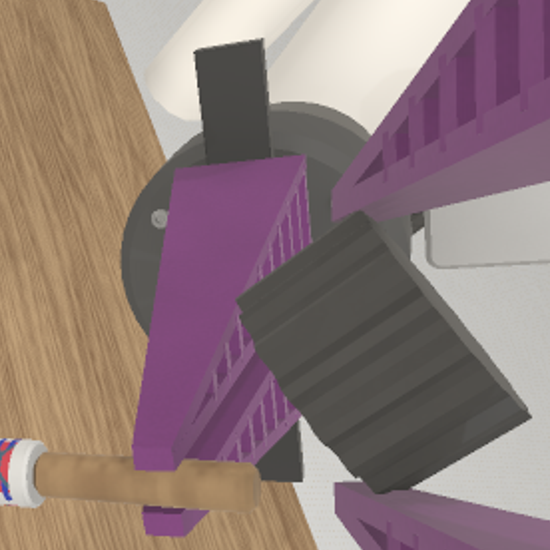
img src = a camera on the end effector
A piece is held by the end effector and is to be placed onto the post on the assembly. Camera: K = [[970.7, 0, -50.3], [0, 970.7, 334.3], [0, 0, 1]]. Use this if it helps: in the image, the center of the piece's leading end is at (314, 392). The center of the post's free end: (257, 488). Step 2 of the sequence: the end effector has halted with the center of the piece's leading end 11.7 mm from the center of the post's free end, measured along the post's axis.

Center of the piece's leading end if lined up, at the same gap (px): (334, 493)
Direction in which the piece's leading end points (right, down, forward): [-0.70, 0.58, 0.42]

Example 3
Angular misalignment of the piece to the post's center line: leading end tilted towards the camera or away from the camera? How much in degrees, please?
Away, 5°

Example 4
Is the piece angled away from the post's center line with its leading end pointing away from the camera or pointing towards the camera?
Away
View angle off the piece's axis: 80°

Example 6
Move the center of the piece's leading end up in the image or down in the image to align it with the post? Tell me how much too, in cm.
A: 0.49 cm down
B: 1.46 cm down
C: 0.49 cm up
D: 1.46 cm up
B

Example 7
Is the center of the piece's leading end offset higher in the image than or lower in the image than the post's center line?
Higher
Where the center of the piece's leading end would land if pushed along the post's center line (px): (229, 391)
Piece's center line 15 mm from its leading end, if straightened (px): (434, 394)
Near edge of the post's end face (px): (252, 489)
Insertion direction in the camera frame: [-0.87, 0.01, 0.50]

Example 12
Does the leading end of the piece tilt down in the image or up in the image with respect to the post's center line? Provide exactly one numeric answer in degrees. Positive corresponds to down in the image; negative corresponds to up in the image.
35

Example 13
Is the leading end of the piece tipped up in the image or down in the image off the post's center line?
Down

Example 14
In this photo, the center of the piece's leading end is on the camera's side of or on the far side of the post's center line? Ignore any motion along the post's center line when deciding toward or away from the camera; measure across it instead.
Camera's side

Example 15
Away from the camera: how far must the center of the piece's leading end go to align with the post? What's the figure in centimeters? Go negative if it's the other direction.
1.86
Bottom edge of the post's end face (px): (256, 507)
